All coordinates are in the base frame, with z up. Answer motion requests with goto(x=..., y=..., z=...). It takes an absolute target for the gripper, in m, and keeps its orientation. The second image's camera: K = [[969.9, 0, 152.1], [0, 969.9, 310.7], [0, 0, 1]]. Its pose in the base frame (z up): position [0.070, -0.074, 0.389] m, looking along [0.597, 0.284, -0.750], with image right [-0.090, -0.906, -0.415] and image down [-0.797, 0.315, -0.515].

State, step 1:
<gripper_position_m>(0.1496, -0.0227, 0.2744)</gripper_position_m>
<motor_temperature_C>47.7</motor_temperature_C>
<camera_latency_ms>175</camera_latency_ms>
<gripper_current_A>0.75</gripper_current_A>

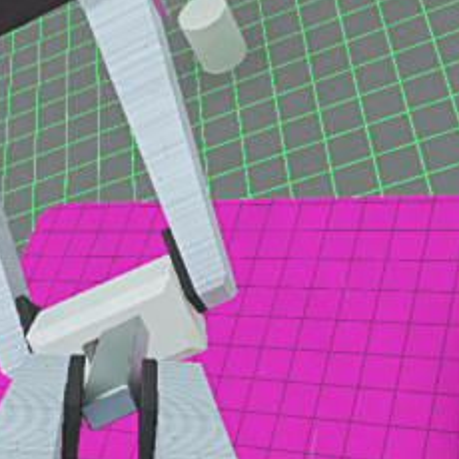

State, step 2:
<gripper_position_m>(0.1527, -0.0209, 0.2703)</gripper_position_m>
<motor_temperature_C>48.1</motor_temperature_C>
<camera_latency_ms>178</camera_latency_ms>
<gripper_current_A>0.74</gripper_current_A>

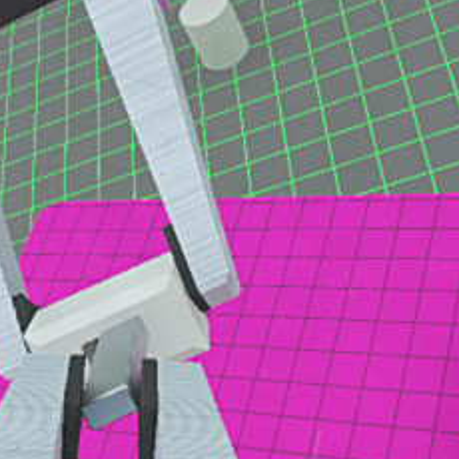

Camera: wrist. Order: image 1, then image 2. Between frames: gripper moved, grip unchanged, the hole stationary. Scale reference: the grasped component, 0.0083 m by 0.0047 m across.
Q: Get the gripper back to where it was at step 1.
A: goto(x=0.1496, y=-0.0227, z=0.2744)

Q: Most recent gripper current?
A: 0.74 A

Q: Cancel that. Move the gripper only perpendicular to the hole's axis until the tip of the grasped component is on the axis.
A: goto(x=0.1510, y=-0.0165, z=0.2691)

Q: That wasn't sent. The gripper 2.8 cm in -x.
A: goto(x=0.1247, y=-0.0209, z=0.2703)
